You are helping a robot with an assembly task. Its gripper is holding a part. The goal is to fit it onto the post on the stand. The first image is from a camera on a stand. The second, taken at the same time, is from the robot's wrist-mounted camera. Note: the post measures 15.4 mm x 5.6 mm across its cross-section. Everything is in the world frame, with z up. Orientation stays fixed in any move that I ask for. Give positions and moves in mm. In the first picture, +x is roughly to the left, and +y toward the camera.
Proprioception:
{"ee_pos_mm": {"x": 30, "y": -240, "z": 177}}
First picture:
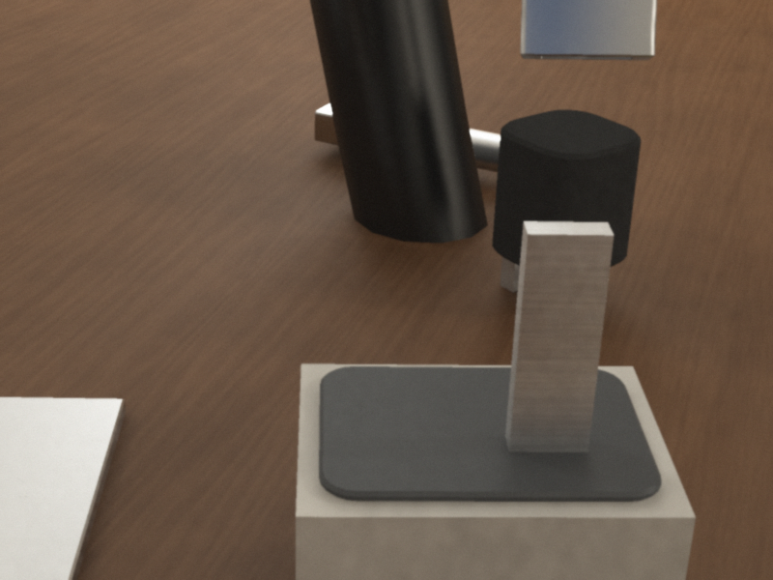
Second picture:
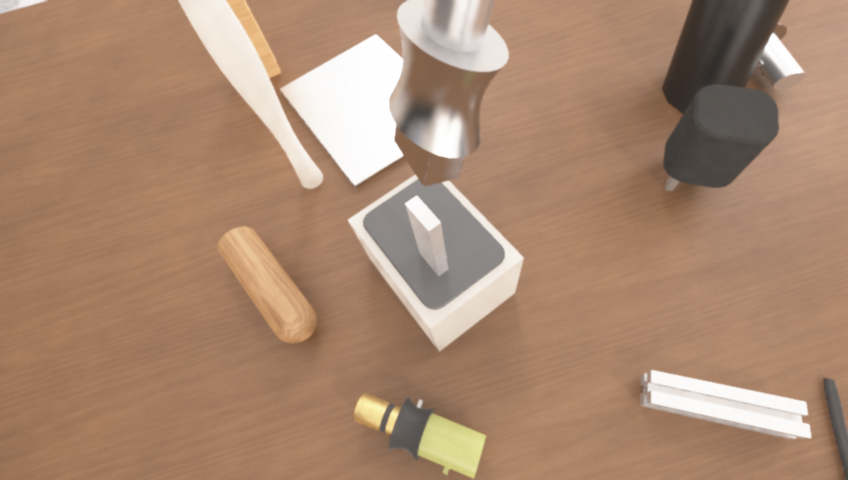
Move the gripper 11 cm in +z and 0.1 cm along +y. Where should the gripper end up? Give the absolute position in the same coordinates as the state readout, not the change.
{"x": 30, "y": -239, "z": 287}
